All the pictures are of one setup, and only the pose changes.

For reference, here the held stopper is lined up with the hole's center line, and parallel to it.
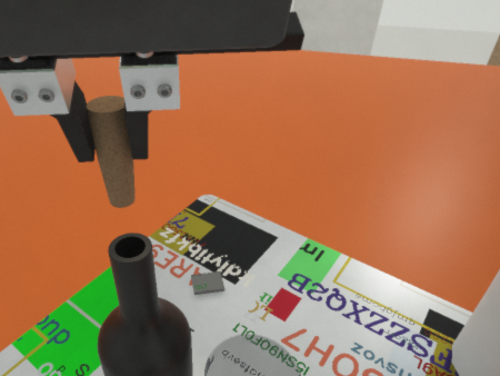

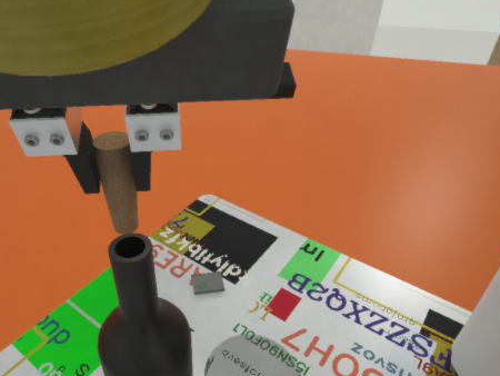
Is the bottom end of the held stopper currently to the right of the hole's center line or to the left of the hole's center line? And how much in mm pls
left, 0.2 mm
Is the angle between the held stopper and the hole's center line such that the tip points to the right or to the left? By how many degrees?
right, 0.1°
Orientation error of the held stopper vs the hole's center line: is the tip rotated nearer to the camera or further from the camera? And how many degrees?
0.0°
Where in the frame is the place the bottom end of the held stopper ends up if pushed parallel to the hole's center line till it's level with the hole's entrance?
(129, 246)
